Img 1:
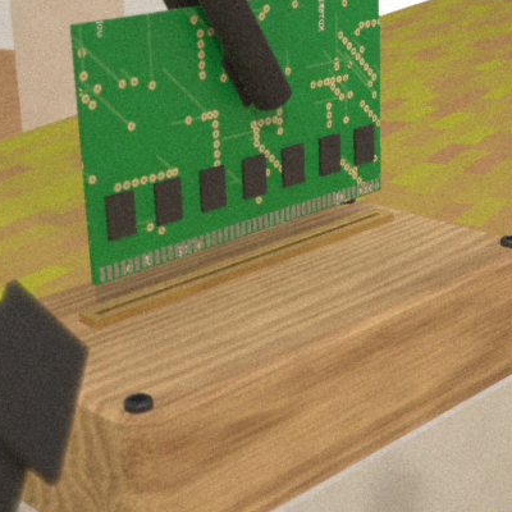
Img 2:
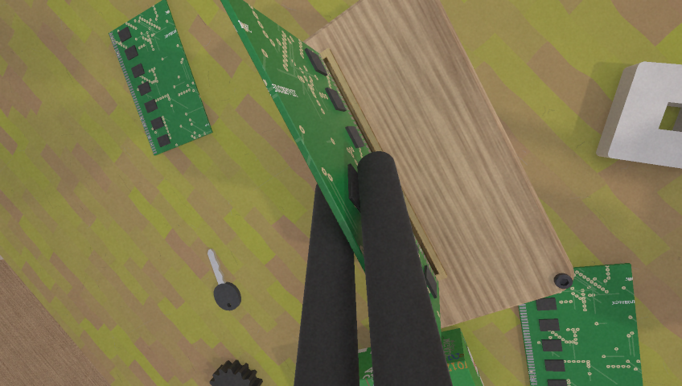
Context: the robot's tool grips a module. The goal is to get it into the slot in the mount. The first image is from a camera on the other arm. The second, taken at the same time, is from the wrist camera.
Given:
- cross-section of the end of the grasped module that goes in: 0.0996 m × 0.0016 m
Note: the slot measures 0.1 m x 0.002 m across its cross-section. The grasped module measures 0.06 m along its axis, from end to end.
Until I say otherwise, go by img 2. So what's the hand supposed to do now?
It's lined up and straight, so push it straight in.
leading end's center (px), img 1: (252, 232)
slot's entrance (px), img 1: (253, 257)
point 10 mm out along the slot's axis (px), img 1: (252, 220)
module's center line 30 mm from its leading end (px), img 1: (247, 119)
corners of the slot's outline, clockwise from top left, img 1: (101, 309), (371, 213), (377, 214), (106, 311)
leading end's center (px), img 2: (378, 170)
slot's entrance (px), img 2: (381, 168)
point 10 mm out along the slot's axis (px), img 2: (377, 171)
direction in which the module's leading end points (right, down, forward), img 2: [0.27, -0.19, 0.94]
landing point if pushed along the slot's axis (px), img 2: (381, 168)
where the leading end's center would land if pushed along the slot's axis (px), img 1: (253, 257)
